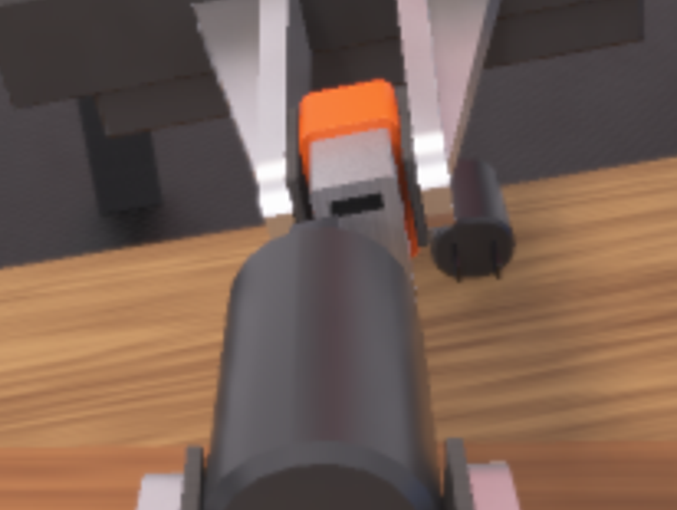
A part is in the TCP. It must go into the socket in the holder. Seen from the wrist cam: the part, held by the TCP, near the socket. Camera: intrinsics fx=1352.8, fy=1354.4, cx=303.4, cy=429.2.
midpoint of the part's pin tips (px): (326, 267)
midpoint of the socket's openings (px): (364, 249)
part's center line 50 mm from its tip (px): (326, 493)
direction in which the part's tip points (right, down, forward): [0.01, -0.55, 0.83]
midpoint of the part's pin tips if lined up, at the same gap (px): (365, 257)
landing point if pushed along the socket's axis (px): (326, 259)
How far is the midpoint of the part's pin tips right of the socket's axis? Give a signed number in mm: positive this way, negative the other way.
-5.0
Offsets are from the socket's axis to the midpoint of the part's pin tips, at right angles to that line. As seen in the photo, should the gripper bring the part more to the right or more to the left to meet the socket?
It should bring it more to the right.
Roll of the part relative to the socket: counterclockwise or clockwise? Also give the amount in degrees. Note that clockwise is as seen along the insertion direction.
counterclockwise, 3 degrees
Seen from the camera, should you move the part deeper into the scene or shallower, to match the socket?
Shallower
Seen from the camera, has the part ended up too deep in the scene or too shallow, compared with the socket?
Too deep
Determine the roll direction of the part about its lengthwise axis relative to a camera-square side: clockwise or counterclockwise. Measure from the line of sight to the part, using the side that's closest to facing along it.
counterclockwise
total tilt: 1 degree
